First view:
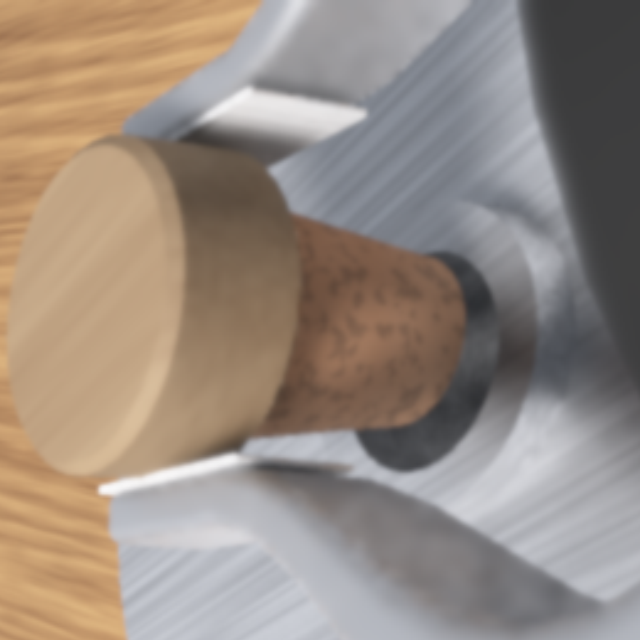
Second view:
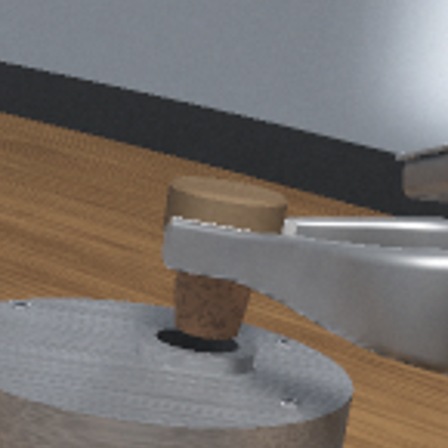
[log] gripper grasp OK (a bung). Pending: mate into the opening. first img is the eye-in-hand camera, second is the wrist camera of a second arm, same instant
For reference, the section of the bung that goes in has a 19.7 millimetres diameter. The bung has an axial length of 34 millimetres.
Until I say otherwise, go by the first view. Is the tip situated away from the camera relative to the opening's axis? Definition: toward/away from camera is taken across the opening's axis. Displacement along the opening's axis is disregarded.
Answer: no
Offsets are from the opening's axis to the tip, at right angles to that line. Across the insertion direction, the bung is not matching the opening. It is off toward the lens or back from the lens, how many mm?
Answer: Toward the lens, 0.8 mm.
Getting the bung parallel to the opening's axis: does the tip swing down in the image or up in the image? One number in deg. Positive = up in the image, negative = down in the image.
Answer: -1
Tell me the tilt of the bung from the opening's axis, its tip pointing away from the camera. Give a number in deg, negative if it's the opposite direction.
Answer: 2
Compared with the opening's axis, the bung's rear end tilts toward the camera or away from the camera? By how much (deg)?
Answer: toward, 2 deg
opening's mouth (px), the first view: (417, 363)
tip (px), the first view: (403, 341)
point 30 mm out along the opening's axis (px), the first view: (137, 332)
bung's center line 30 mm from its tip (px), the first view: (121, 312)
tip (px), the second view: (206, 329)
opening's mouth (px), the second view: (197, 340)
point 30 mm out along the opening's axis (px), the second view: (215, 216)
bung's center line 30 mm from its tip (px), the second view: (226, 205)
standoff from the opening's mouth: 2.7 mm
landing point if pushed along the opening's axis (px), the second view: (204, 340)
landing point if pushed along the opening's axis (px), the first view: (427, 344)
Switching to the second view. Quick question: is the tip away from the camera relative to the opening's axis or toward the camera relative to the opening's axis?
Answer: away
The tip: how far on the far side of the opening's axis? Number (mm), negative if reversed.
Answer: 1.1
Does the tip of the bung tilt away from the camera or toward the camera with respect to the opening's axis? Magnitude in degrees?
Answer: away, 1 deg
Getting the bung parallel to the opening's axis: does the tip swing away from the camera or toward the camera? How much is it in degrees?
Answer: toward, 1 deg
